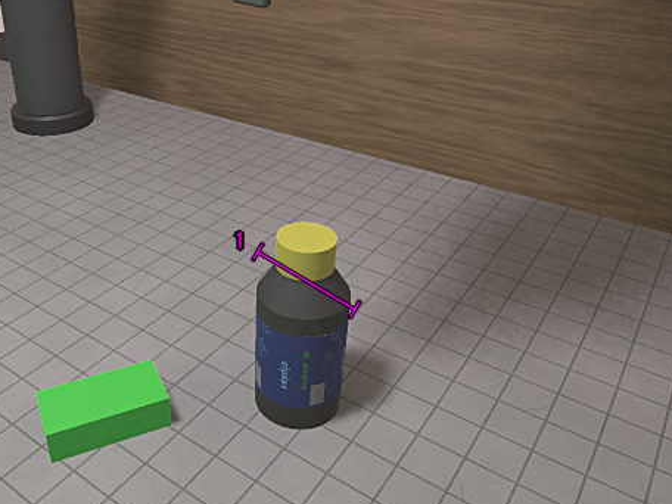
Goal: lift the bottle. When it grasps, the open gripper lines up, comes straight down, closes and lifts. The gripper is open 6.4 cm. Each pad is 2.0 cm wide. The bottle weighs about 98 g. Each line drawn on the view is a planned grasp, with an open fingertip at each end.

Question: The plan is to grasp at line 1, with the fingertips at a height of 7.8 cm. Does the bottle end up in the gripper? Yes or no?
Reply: Yes
